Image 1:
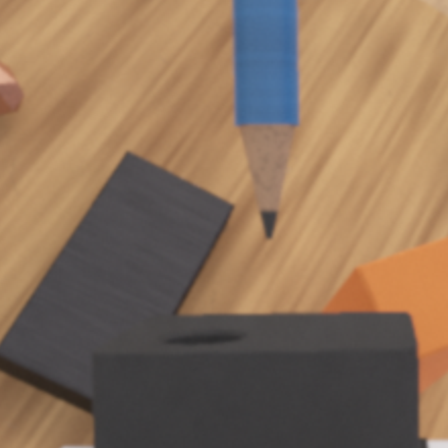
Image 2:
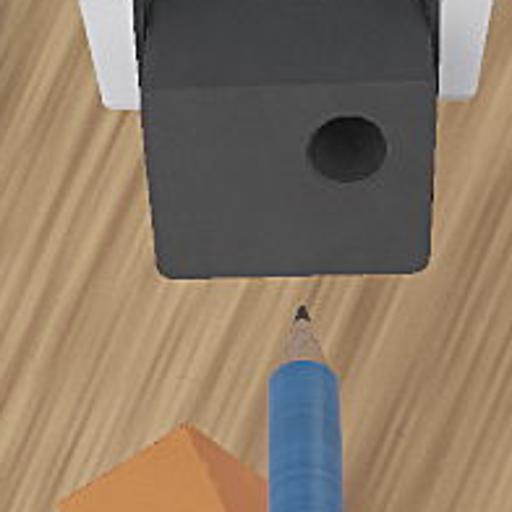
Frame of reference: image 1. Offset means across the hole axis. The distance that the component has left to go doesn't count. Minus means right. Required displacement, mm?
8.1 mm

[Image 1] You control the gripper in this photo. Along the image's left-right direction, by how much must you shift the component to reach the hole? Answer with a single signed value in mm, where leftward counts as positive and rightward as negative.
+8.1 mm

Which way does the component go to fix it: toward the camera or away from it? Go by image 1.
Toward the camera, 14.0 mm.
